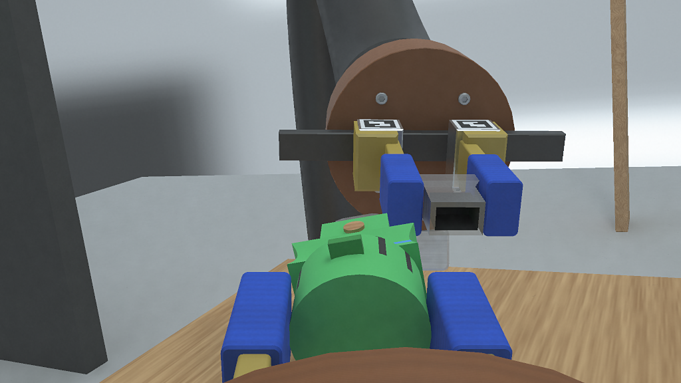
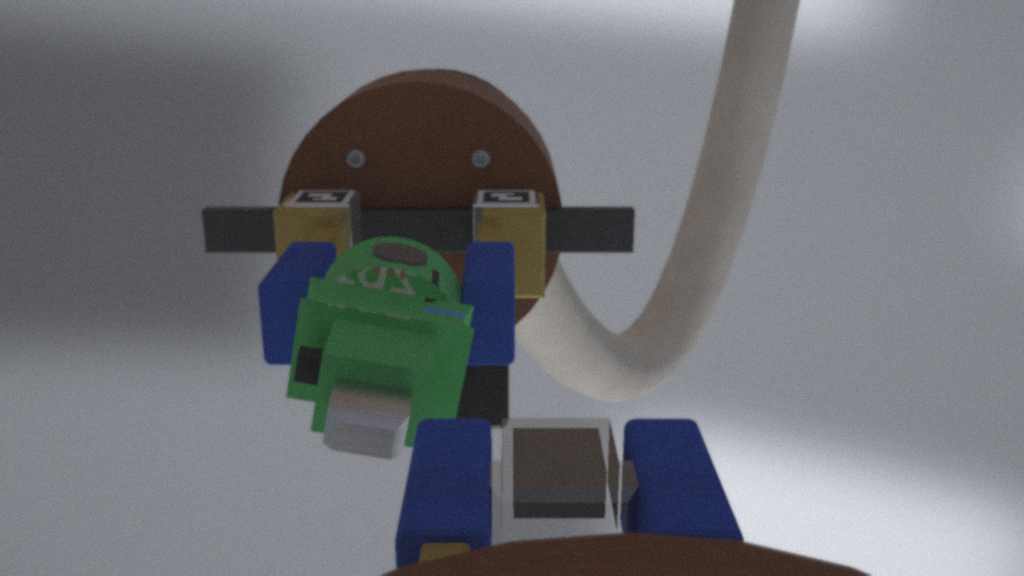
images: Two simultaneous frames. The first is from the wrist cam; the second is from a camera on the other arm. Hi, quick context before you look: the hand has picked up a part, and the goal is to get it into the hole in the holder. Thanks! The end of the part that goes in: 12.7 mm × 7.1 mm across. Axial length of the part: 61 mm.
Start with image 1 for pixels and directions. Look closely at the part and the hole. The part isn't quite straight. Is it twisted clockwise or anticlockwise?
anticlockwise

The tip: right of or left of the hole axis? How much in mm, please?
28.4 mm left

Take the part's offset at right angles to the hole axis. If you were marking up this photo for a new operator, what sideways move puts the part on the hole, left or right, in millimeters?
Right, 28.4 mm

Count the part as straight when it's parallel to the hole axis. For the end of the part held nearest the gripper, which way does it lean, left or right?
left

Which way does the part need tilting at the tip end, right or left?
Left

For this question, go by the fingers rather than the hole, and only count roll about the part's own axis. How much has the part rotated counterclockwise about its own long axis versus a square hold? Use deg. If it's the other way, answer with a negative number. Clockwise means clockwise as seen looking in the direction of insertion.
12
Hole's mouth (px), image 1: (457, 218)
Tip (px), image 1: (359, 223)
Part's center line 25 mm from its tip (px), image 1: (359, 260)
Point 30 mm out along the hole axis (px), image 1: (479, 262)
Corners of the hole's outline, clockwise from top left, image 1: (436, 207), (479, 207), (477, 230), (434, 230)
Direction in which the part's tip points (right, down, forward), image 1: [0.03, -0.34, 0.94]
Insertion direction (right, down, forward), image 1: [-0.02, -0.33, 0.94]
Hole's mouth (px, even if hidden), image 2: (555, 449)
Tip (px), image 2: (363, 440)
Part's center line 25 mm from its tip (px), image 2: (377, 372)
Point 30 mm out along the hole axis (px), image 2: (547, 371)
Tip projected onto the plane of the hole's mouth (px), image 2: (363, 441)
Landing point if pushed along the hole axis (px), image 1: (359, 223)

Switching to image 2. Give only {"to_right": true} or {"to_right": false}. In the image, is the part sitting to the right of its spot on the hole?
{"to_right": false}

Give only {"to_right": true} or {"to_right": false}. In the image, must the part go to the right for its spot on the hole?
{"to_right": true}
